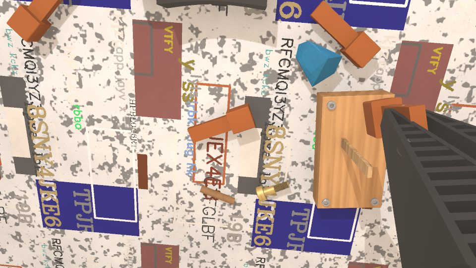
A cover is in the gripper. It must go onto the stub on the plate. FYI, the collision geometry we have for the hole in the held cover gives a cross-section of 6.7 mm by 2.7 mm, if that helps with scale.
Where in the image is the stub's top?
(370, 172)
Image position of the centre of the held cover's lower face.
(377, 116)
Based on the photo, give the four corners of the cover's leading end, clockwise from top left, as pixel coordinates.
(362, 102), (389, 97), (393, 131), (366, 134)
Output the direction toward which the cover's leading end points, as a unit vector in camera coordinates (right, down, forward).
[0.20, -0.10, 0.97]
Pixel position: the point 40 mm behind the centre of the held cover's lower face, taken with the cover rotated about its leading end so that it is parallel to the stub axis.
(427, 146)
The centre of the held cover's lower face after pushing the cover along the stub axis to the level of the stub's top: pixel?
(374, 114)
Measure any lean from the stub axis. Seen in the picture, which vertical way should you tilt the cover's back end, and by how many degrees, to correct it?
Down, 12°
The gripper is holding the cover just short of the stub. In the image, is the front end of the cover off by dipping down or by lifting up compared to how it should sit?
down
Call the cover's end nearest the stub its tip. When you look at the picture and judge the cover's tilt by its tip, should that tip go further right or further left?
The tip should go further left.
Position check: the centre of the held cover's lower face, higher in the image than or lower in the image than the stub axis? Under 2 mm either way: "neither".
higher
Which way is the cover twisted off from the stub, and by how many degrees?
Counterclockwise, 9°
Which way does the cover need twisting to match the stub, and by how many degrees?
Clockwise, 9°
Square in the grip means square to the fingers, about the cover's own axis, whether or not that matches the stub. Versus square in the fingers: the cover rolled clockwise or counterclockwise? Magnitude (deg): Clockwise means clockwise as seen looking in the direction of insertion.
counterclockwise, 8°
